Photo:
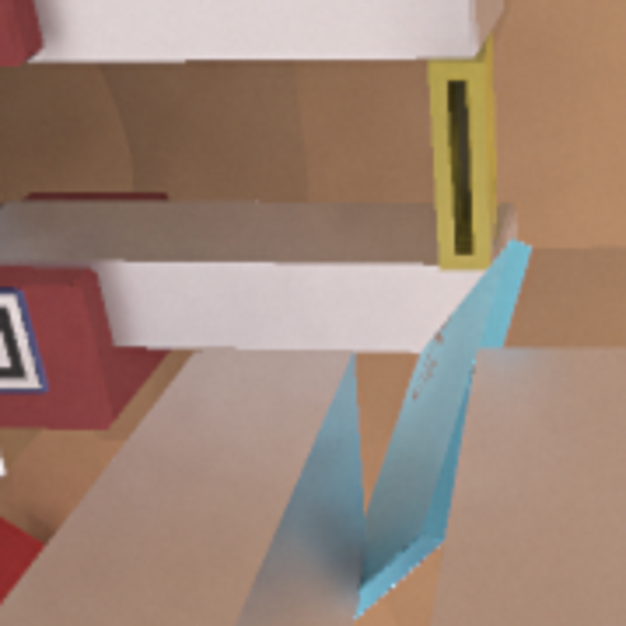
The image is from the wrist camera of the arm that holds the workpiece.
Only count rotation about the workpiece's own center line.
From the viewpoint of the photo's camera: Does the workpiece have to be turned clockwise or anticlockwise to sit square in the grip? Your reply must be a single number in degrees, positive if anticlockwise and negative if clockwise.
27.3
